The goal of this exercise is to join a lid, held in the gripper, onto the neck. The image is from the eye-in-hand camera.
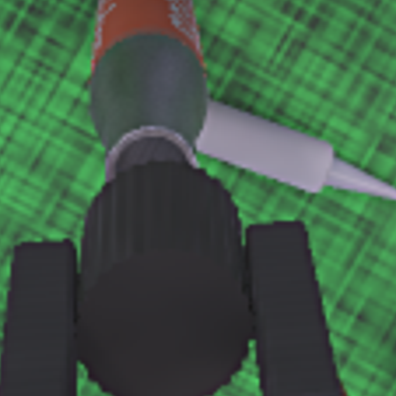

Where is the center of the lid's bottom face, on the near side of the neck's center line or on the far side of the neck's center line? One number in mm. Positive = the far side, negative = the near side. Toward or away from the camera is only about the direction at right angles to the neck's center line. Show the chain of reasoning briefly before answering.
Leading end at (162, 233), neck at (151, 173)
Gap along the axis ≈ 26.9 mm
Pushed straight on, it lands at (158, 155)
Its miss has a component of 17.3 px to the near side
Scale that way ≈ 6.73 px/mm
Offset = 17.3 / 6.73 = 2.6 mm
So: -2.6
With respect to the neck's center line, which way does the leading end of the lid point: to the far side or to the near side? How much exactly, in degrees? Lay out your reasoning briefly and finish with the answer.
If it were straight, the lid would be seen about 23° from end-on
It's seen about 31° from end-on
Its rear end leans 31 - 23 = 8° to the far side, so its leading end points to the near side
So: 8 deg to the near side
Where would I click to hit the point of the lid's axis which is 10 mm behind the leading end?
(163, 279)
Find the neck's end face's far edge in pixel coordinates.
(153, 219)
